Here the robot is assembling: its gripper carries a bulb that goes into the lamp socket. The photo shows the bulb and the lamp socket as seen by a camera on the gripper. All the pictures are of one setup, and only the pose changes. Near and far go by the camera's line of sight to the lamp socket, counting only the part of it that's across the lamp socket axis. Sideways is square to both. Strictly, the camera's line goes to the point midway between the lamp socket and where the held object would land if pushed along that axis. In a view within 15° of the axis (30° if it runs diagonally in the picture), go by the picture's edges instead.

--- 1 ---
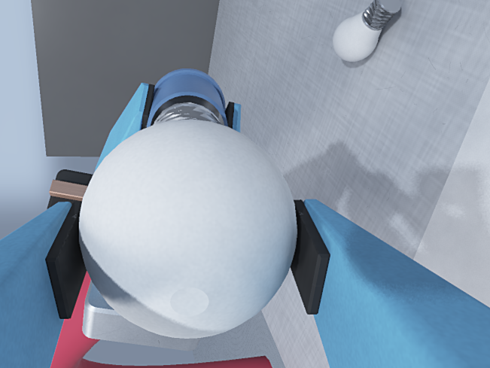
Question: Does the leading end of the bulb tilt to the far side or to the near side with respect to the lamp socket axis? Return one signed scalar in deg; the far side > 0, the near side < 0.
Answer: 0
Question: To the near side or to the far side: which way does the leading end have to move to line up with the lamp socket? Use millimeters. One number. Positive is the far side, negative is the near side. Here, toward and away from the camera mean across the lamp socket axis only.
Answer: 0.0
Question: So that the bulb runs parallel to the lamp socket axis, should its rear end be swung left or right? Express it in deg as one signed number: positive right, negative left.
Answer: 0
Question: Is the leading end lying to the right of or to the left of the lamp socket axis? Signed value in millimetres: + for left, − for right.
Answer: 0.0
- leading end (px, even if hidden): (187, 138)
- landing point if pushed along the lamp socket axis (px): (187, 132)

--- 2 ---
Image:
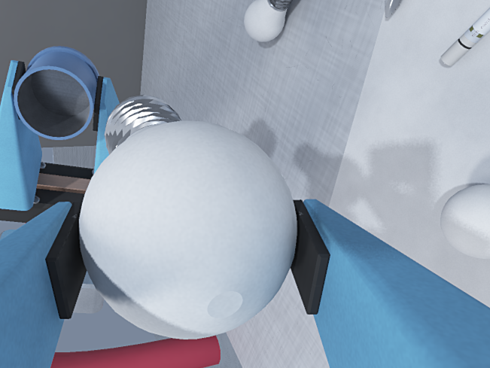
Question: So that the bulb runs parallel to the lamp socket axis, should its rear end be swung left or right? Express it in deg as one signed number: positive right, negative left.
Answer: -9
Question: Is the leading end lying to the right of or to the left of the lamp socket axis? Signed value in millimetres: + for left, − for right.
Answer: -31.7
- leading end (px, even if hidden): (143, 131)
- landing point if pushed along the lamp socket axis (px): (140, 103)

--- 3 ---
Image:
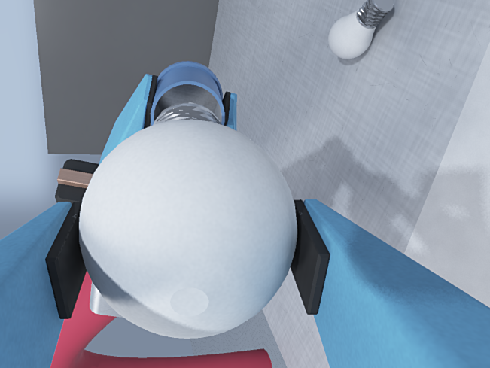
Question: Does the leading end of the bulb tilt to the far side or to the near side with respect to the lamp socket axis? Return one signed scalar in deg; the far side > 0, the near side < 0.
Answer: 0
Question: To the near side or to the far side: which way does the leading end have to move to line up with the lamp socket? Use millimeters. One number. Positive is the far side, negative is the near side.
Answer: 0.2
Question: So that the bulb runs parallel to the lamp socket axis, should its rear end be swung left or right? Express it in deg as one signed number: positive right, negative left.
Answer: 0
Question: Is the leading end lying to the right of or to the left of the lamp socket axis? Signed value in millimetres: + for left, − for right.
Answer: 0.1
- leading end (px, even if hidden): (187, 138)
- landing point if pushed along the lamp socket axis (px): (187, 118)

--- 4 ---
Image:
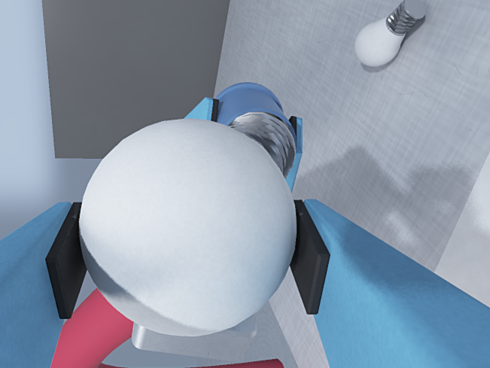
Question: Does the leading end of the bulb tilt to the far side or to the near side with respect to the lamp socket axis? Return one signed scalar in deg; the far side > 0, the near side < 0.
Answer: 14
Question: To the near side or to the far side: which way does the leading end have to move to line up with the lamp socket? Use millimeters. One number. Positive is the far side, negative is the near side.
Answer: 2.5
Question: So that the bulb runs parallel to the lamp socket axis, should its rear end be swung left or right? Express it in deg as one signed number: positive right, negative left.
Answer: 22
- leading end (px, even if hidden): (258, 149)
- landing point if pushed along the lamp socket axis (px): (255, 141)
